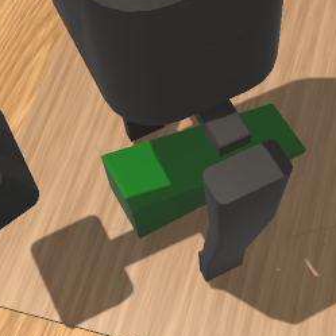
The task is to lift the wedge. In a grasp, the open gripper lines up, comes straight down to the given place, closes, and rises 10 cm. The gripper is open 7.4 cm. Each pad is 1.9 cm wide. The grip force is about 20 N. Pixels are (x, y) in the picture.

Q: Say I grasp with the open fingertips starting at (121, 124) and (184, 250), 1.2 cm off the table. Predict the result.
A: It's held firmly, and lifts cleanly.
